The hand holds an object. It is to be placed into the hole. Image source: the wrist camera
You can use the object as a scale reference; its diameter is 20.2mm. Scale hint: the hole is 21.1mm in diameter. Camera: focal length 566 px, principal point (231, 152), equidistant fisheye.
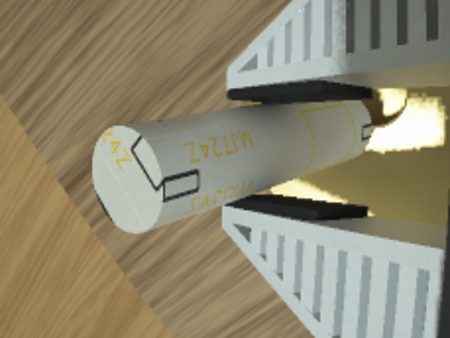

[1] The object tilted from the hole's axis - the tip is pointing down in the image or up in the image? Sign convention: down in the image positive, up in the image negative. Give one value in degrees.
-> -6
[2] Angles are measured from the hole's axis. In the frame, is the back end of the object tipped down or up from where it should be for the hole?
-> down
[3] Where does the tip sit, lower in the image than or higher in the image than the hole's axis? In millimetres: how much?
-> 10.4 mm lower
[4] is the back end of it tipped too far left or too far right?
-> left
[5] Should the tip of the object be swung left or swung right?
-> It should be swung left.
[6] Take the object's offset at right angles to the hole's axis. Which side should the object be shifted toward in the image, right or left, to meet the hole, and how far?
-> Right, 8.2 mm
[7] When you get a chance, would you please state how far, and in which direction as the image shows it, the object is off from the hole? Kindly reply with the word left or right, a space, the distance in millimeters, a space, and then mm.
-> left 8.2 mm
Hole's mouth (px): (373, 93)
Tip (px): (341, 126)
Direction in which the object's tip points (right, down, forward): [0.63, -0.16, 0.76]
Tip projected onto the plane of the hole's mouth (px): (348, 125)
